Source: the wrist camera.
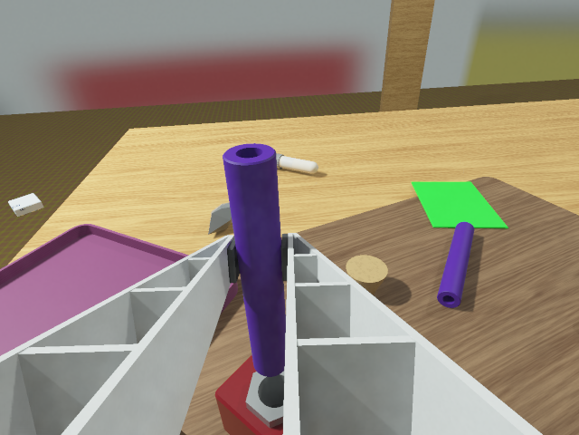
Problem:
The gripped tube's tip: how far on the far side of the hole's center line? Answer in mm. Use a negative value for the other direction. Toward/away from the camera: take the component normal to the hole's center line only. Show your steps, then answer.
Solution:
Bottom at (270, 360), hole at (275, 390)
Gap along the axis ≈ 19.6 mm
Pushed straight in, it lands at (273, 387)
Its miss has a component of 2.6 px farther from the camera
Scale that way ≈ 2.17 px/mm
Offset = 2.6 / 2.17 = 1.2 mm
Final answer: 1.2
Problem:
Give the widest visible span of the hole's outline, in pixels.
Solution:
35
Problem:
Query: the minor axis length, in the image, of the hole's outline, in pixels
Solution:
33
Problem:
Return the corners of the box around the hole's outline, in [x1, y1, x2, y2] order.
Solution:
[258, 374, 292, 407]
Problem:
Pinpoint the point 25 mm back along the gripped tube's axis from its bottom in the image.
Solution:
(266, 319)
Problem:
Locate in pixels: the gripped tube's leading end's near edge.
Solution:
(272, 376)
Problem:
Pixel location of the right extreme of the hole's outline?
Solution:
(292, 387)
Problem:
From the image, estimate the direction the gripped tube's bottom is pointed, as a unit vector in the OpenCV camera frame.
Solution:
[0.04, 0.84, 0.54]
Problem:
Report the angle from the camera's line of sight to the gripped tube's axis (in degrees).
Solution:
35
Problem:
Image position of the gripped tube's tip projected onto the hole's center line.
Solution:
(272, 363)
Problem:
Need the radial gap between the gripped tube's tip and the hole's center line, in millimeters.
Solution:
1.4
